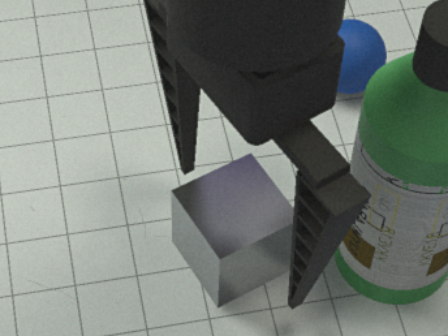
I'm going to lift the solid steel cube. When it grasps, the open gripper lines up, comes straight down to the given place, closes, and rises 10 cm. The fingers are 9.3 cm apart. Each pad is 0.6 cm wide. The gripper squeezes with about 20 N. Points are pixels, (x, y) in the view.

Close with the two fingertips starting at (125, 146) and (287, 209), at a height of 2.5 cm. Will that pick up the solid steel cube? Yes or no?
No
